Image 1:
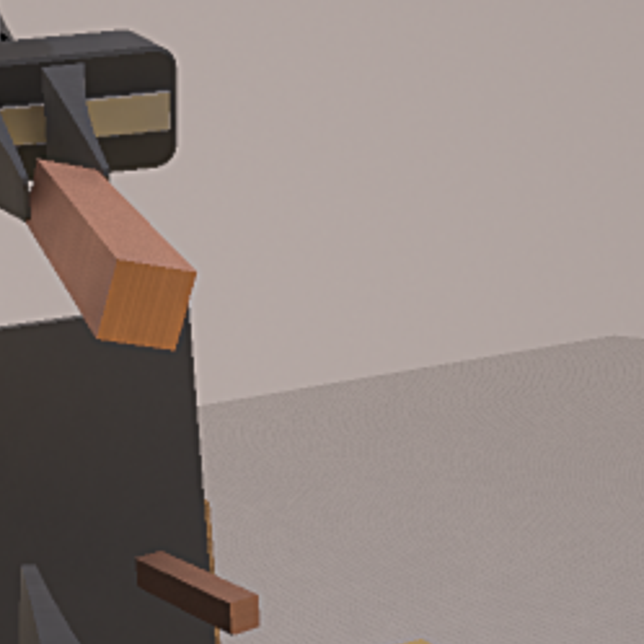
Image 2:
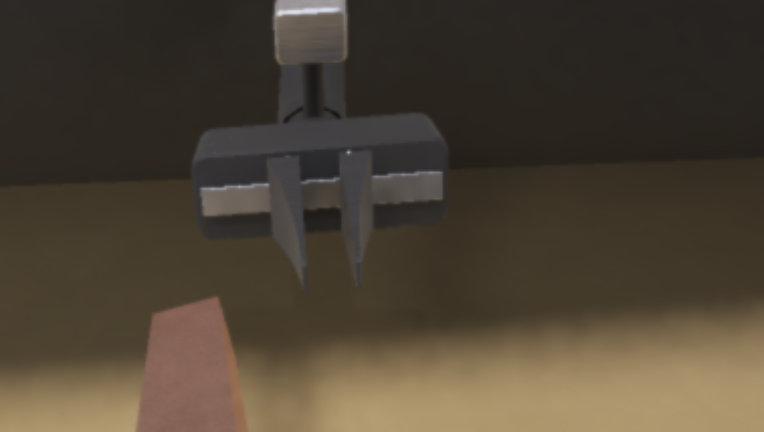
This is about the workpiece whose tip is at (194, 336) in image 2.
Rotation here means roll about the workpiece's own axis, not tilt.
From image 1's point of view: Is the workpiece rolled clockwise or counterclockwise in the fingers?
Clockwise
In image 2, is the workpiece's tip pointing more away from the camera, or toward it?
Away
